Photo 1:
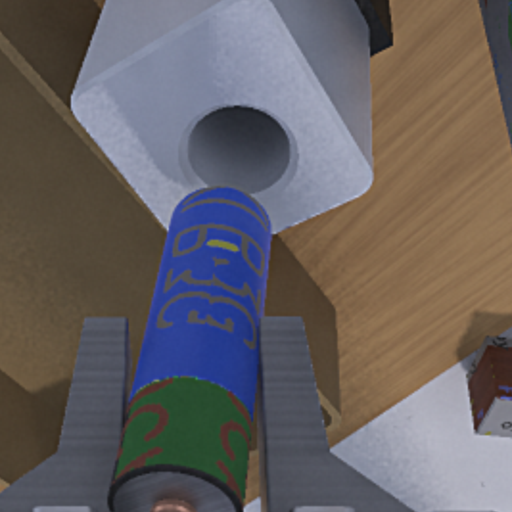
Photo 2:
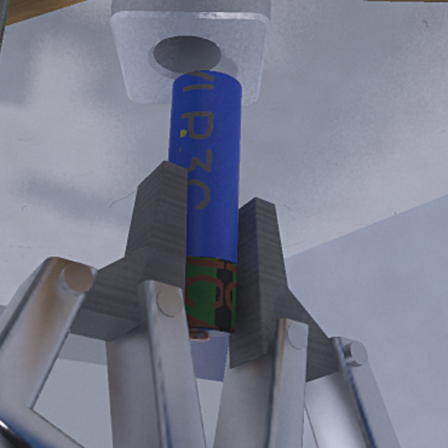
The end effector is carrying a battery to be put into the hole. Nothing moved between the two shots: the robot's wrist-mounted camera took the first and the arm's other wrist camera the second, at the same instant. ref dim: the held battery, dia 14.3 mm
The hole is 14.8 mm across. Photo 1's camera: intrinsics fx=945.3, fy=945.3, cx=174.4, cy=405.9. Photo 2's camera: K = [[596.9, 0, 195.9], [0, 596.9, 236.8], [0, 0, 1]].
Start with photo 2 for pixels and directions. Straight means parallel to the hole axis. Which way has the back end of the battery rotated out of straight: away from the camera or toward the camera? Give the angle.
Away from the camera, 2°
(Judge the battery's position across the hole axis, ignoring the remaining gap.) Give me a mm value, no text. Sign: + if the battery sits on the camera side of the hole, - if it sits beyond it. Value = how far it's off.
4.1
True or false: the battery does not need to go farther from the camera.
False
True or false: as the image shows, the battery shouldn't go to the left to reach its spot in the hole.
False
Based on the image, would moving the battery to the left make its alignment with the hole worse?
No
